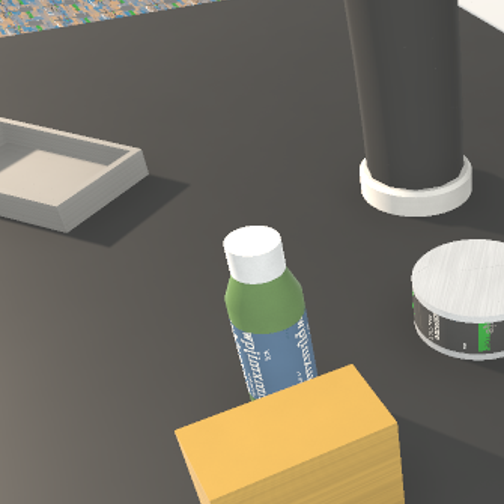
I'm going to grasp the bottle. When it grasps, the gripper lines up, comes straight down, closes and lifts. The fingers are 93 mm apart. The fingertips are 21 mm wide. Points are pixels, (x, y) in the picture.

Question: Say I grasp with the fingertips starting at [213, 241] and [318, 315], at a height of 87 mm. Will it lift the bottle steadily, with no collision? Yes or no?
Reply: Yes
